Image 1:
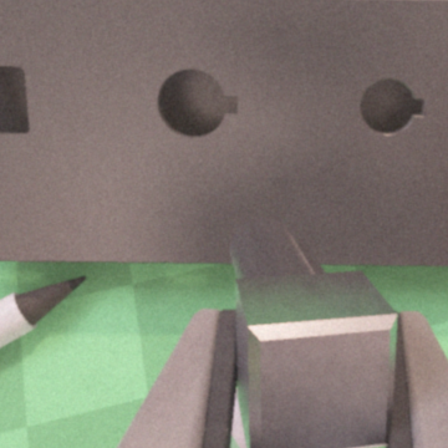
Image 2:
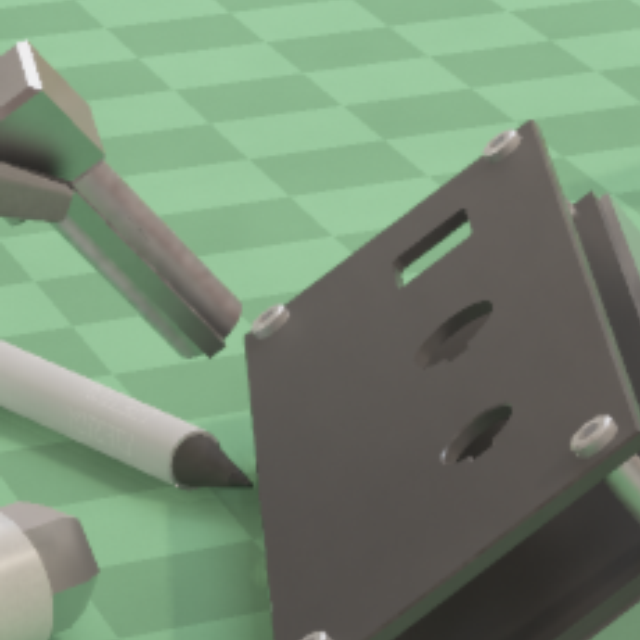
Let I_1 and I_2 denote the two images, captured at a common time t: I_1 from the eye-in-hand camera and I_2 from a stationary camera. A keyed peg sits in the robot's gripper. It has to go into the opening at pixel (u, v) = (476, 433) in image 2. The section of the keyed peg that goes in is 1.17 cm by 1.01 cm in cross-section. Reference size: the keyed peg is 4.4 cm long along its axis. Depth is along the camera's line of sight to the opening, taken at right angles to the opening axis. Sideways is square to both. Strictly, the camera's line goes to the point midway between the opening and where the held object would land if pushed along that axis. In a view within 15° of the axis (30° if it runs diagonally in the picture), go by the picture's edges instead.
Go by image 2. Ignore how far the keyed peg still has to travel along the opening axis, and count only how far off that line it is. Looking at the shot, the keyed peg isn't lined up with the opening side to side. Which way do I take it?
Right
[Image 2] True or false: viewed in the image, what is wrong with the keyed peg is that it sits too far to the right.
False
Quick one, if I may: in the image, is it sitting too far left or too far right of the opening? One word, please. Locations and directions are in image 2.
left
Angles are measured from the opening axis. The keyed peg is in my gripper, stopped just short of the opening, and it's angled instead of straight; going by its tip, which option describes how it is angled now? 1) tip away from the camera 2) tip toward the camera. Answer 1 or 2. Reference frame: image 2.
1
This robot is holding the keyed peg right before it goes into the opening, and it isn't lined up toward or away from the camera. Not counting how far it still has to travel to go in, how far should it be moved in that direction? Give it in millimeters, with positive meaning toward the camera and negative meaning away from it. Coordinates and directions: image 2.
+25.7 mm
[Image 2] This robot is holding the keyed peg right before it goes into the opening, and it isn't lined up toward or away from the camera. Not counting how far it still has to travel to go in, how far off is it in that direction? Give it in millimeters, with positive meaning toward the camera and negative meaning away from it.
-25.7 mm
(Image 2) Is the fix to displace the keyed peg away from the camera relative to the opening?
No
